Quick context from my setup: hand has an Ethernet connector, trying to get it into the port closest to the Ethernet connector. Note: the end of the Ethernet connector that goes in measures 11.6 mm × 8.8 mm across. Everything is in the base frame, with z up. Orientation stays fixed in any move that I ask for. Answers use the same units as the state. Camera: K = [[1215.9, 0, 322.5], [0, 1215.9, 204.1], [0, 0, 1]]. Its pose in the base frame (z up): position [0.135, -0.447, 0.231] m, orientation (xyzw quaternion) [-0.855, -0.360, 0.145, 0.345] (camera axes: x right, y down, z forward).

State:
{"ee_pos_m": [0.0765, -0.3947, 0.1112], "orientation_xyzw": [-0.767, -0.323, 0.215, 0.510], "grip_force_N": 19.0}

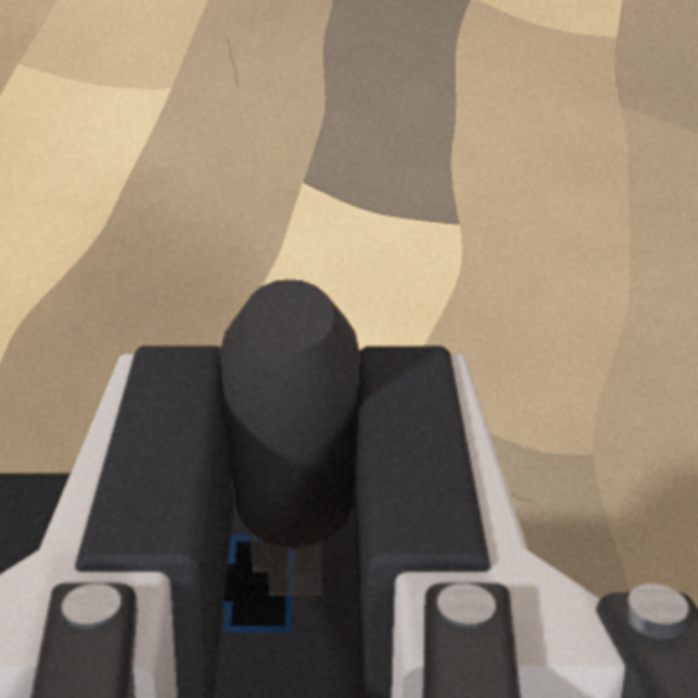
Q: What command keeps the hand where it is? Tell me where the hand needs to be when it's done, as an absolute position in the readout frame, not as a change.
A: [0.0765, -0.3947, 0.1112]
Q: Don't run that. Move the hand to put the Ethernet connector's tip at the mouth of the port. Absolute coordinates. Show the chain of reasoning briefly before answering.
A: Now at [0.0765, -0.3947, 0.1112]
Move by [-0.0029, -0.0041, -0.0062]
x: 0.0765 - 0.0029 = 0.0736
y: -0.3947 - 0.0041 = -0.3988
z: 0.1112 - 0.0062 = 0.1050
Final answer: [0.0736, -0.3988, 0.1050]
